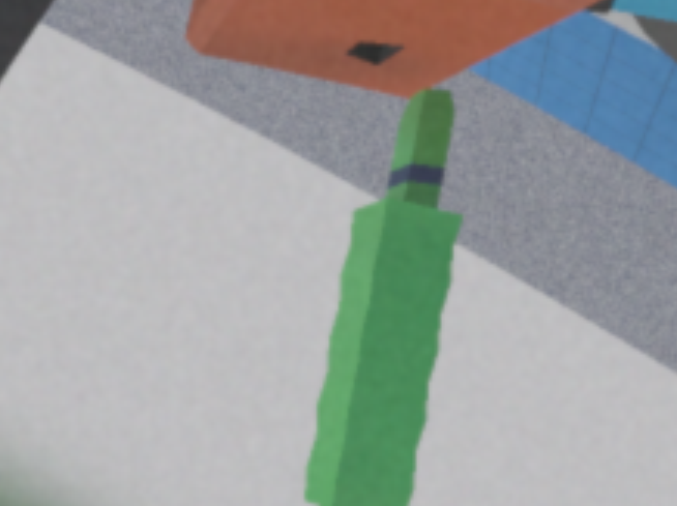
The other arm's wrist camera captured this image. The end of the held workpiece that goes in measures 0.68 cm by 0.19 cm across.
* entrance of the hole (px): (371, 51)
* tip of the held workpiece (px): (428, 94)
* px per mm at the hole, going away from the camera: 3.1
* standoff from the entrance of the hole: 1.9 mm
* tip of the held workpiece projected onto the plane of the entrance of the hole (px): (434, 67)

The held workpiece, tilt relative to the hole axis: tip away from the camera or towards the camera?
away

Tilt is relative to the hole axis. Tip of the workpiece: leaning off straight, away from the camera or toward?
Away
